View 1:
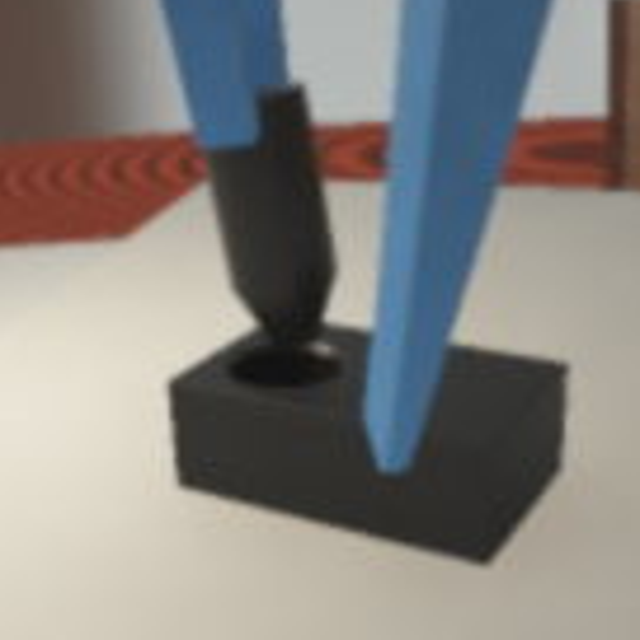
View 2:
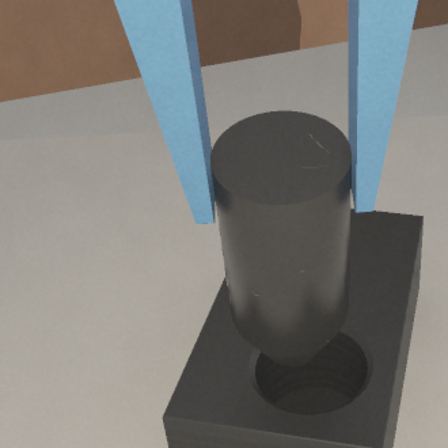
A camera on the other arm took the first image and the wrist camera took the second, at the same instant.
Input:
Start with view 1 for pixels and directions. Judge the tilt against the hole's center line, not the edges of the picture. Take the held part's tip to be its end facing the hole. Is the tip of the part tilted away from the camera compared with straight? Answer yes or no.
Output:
no
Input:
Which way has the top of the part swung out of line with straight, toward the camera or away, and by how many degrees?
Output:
Away from the camera, 1.7°
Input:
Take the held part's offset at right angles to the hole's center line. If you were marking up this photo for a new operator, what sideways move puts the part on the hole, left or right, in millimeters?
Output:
Left, 2.5 mm
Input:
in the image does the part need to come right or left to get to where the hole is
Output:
left
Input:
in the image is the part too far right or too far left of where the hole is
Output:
too far right
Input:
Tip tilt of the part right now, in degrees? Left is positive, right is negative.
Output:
-7.2°
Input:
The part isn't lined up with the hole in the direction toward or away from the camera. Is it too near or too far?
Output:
Too far
